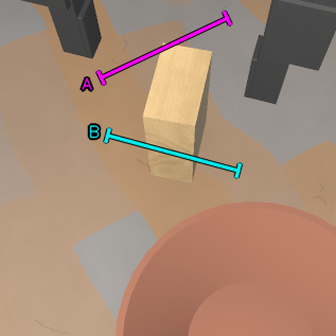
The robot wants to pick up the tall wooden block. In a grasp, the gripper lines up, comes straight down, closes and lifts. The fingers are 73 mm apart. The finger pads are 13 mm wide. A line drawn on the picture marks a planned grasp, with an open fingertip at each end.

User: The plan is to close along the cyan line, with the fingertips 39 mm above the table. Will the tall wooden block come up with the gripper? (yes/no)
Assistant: yes
